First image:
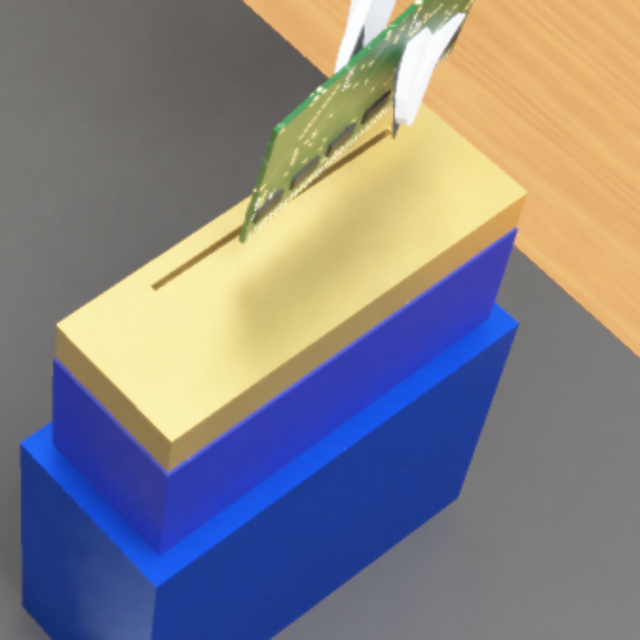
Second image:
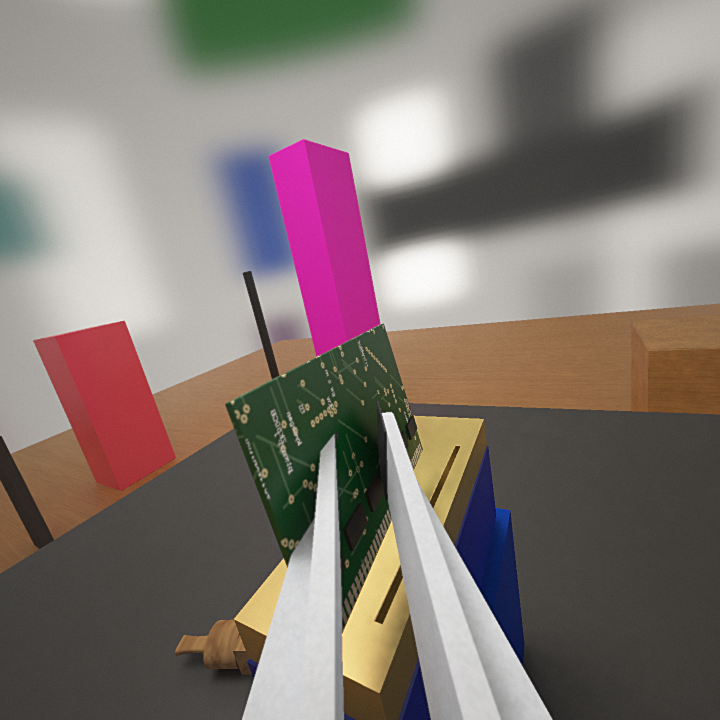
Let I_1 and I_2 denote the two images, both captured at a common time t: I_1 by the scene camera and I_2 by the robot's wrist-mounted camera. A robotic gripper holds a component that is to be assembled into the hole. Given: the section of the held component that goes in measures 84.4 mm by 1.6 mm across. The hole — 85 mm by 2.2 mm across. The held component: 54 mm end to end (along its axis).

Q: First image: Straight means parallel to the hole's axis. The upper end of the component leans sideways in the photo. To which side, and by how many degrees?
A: Right, 5°
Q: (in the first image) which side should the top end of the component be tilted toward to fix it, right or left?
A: left
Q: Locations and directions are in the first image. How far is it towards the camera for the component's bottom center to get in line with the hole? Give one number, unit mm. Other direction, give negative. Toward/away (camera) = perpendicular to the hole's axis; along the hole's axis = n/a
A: 14.0
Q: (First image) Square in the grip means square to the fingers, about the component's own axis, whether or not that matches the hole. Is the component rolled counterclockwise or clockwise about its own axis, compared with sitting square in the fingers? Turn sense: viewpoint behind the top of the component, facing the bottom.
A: clockwise
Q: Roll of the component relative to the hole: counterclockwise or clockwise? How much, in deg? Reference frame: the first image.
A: counterclockwise, 7°
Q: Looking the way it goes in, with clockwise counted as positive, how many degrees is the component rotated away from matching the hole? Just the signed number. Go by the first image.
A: -7
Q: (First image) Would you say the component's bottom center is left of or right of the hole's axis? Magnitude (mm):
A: right, 15.9 mm
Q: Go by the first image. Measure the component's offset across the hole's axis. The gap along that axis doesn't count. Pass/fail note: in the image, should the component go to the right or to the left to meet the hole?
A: To the left
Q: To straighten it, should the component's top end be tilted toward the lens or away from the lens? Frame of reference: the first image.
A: Away from the lens, 8 degrees.
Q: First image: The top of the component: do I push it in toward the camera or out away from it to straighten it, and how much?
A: Out away from the camera, 8 degrees
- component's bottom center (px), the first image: (346, 144)
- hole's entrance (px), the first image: (274, 206)
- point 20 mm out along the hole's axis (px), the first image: (282, 158)
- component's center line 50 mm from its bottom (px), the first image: (388, 34)
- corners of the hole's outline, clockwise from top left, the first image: (154, 282), (383, 129), (389, 134), (159, 287)
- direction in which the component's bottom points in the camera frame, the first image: [-0.05, 0.37, 0.93]
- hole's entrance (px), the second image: (429, 508)
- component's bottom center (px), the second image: (390, 518)
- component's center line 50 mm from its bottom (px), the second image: (338, 360)
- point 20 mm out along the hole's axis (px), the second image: (420, 459)
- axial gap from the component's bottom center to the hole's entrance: 12.8 mm
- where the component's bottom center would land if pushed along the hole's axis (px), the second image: (398, 552)
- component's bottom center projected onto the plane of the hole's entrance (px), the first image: (340, 176)
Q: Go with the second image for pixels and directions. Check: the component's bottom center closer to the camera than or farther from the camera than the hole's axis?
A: closer
